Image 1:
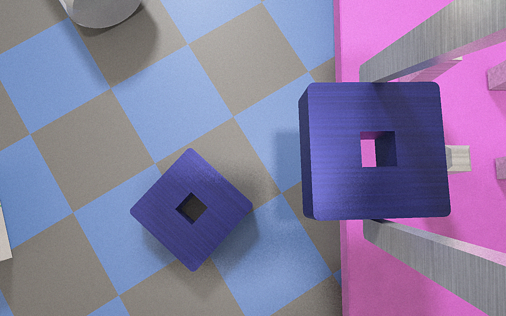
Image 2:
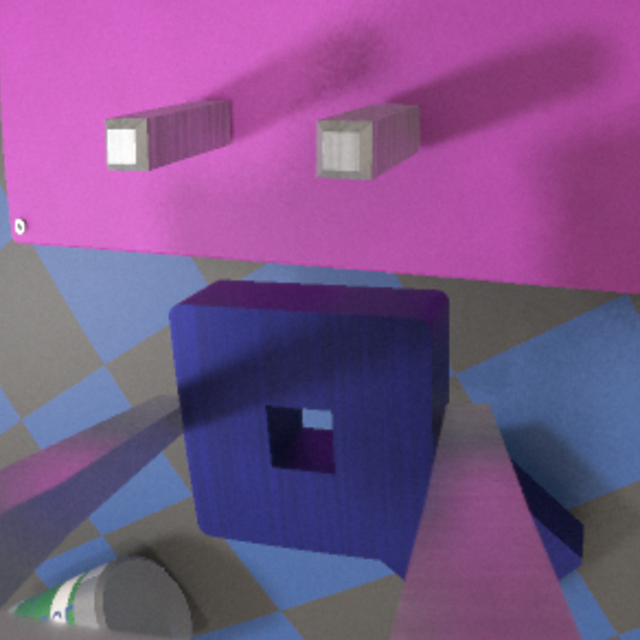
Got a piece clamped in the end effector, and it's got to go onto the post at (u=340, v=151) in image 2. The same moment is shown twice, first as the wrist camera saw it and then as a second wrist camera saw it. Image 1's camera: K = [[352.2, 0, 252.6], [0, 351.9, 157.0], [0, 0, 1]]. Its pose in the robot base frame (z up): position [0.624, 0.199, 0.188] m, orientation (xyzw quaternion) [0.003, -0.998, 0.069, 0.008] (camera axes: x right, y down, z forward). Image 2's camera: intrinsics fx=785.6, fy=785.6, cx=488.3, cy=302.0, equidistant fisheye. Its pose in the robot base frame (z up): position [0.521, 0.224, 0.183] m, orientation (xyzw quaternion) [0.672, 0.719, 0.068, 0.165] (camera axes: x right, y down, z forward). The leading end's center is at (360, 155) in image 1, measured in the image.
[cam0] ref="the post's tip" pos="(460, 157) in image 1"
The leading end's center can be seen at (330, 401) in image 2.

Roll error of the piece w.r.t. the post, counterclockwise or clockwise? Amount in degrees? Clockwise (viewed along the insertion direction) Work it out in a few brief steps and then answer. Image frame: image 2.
Across its leading end, its midline runs from (221, 391) to (450, 410)
Matched to the post, that would run from (221, 387) to (449, 414)
So it's rolled about 2° counterclockwise
Final answer: counterclockwise, 2°
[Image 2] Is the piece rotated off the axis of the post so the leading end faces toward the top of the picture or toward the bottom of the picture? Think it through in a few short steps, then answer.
Leading end at (330, 401)
10 mm back along its center line: (312, 425)
If it were straight, that would be at (311, 427)
The difference has a component of 2.3 px toward the top of the picture
At about 5.34 px/mm, that's 2.3 / 5.34 = 0.4 mm
Its back end leans asin(0.4 / 10) = 2° that way, so its leading end points toward the bottom of the picture
Final answer: down
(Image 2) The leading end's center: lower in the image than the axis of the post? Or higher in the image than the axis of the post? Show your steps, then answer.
Leading end at (330, 401), post at (340, 151)
Gap along the axis ≈ 10.7 mm
Pushed straight on, it lands at (348, 377)
Its miss has a component of 227.3 px toward the bottom of the picture
Scale that way ≈ 5.34 px/mm
Offset = 227.3 / 5.34 = 42.6 mm
Final answer: lower
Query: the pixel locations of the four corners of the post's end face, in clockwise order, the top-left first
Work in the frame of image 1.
(451, 148), (468, 149), (469, 166), (452, 166)
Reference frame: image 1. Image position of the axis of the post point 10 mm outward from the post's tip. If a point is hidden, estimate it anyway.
(477, 153)
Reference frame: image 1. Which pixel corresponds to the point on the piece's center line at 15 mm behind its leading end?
(377, 149)
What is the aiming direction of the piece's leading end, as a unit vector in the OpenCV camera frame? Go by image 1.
[-0.06, 0.12, 0.99]
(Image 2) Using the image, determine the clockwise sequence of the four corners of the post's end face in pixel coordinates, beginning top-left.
(322, 131), (359, 132), (359, 171), (322, 169)
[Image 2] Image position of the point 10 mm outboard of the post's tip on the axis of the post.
(320, 160)
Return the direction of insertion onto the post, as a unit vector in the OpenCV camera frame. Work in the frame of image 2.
[0.15, -0.32, 0.94]
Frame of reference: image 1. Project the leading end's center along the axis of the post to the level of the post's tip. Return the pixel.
(351, 159)
